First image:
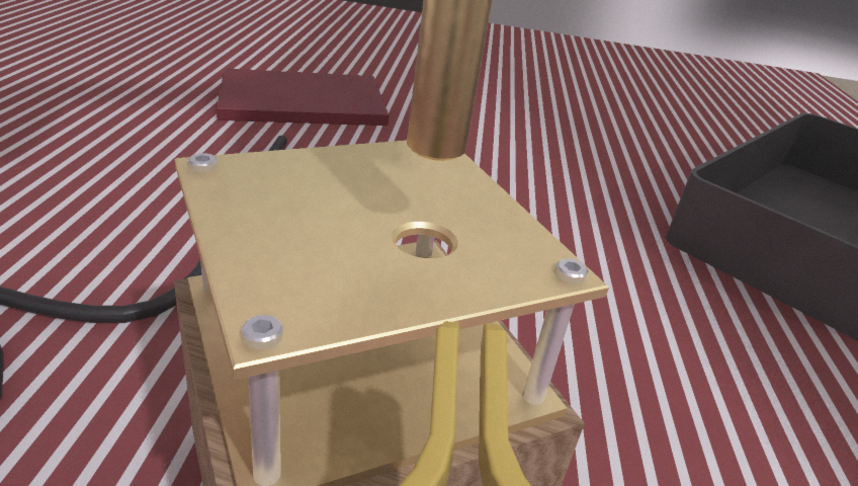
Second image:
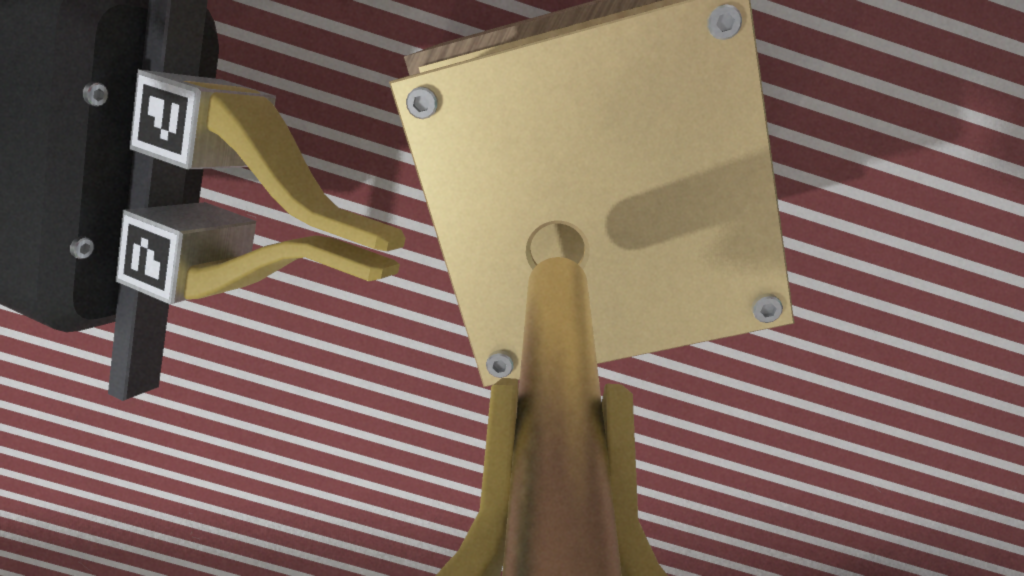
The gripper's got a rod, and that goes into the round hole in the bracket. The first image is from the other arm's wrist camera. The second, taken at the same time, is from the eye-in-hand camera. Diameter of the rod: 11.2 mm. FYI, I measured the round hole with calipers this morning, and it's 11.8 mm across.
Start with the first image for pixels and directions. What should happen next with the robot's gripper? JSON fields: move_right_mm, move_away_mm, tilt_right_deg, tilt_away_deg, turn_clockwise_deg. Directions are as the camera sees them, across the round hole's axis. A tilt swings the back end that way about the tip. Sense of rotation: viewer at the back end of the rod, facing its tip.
{"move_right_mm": 0.3, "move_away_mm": 0.1, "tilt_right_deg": 0, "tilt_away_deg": 0, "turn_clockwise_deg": 0}
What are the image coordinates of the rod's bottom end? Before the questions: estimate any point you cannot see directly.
[435, 149]
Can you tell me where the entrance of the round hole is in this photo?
[424, 239]
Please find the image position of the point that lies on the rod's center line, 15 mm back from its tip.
[447, 70]
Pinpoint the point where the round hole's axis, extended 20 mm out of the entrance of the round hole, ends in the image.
[437, 149]
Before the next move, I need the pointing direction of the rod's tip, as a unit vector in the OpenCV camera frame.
[-0.13, 0.84, 0.53]
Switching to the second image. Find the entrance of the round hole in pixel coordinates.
[557, 251]
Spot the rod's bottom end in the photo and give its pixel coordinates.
[557, 283]
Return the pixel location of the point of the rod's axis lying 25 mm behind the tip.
[558, 342]
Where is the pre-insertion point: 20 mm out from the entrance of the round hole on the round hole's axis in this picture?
[557, 285]
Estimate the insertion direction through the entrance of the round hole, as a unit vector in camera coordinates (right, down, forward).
[0.06, -0.37, 0.93]
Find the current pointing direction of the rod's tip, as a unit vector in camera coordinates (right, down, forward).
[0.05, -0.37, 0.93]
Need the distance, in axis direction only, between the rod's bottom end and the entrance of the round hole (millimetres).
20
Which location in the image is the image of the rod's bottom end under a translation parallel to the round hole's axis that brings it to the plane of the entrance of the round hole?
[557, 250]
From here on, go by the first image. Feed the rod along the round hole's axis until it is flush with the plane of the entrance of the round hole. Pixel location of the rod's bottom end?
[423, 239]
